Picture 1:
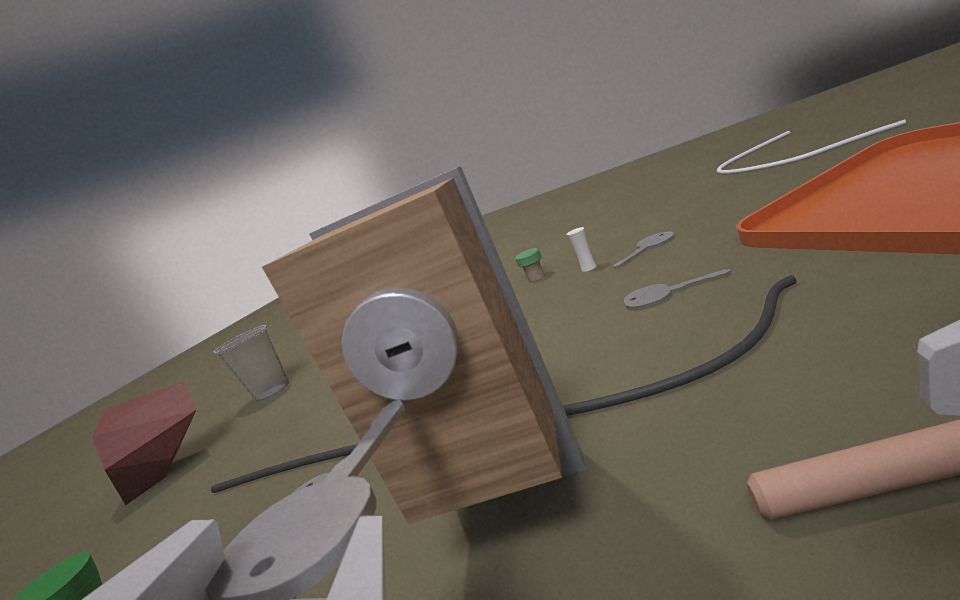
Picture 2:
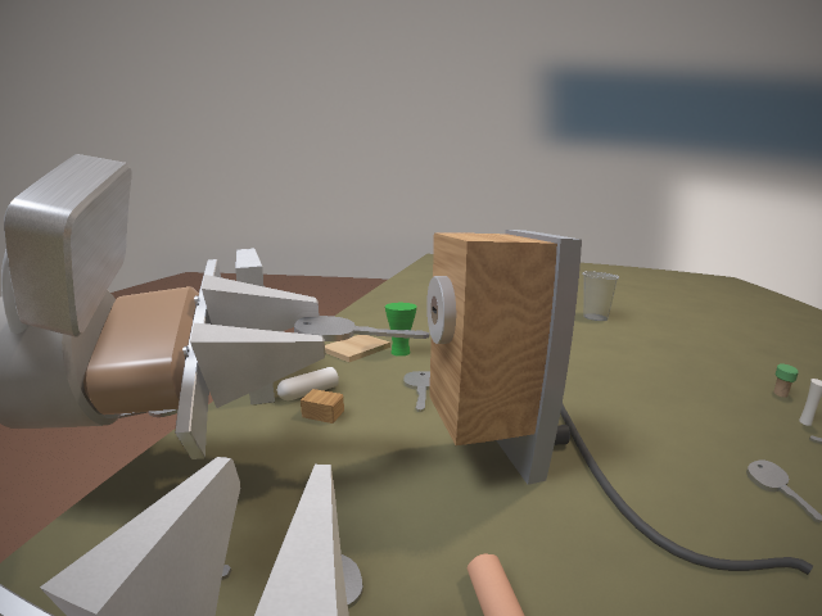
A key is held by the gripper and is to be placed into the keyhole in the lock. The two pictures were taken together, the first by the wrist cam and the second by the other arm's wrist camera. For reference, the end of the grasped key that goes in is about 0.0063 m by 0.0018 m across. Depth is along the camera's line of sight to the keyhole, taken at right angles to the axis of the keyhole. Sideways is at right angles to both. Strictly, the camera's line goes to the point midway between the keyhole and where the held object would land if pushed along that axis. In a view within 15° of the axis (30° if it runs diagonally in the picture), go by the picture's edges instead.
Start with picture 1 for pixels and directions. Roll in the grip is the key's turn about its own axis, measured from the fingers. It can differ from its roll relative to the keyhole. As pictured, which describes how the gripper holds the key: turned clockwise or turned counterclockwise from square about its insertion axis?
It's held turned counterclockwise from square.

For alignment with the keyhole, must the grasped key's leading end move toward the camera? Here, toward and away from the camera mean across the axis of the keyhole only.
yes

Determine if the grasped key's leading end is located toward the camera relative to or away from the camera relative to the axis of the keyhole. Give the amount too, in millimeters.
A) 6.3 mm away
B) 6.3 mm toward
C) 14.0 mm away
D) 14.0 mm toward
C

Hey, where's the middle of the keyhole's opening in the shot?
(398, 349)

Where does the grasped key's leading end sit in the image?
(397, 403)

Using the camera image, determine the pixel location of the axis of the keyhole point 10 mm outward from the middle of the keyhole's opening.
(389, 367)

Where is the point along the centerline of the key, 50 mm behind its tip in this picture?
(285, 548)

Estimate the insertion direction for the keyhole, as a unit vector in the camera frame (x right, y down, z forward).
[0.07, -0.32, 0.94]

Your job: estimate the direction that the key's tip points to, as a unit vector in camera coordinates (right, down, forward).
[0.22, -0.30, 0.93]

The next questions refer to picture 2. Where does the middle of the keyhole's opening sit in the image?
(434, 310)

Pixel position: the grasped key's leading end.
(429, 335)

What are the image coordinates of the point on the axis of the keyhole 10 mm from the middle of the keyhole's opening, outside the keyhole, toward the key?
(411, 311)

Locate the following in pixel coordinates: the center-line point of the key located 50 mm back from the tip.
(318, 327)

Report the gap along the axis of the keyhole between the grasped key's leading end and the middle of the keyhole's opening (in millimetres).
0.3 mm

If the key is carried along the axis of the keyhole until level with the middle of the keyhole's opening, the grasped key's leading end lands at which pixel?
(429, 335)

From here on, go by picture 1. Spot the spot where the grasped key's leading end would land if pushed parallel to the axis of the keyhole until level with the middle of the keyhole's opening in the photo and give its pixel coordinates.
(398, 402)

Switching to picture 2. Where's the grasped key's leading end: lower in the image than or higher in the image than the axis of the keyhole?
lower

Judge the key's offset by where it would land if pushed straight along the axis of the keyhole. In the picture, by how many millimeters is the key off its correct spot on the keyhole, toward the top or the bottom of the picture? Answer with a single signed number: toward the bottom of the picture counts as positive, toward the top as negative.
+10.9 mm

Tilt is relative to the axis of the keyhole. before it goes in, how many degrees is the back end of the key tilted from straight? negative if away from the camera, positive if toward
-6°

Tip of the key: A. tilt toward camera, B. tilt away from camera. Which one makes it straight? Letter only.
B
